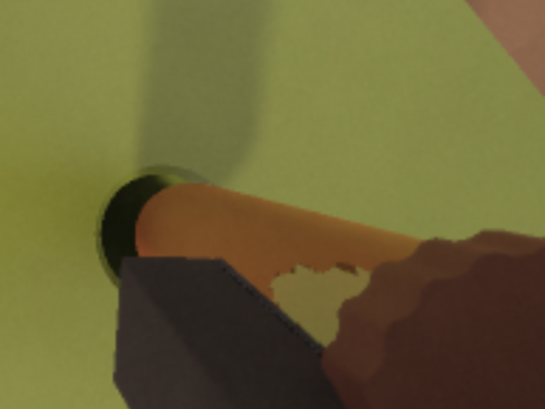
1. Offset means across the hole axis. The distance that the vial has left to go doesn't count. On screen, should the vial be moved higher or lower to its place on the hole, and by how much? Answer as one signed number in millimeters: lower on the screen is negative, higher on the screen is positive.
-1.1 mm
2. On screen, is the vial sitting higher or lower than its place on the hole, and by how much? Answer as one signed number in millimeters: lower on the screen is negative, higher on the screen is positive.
+1.1 mm
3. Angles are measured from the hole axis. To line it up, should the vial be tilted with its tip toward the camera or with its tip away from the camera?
Tilt it 17° with its tip toward the camera.
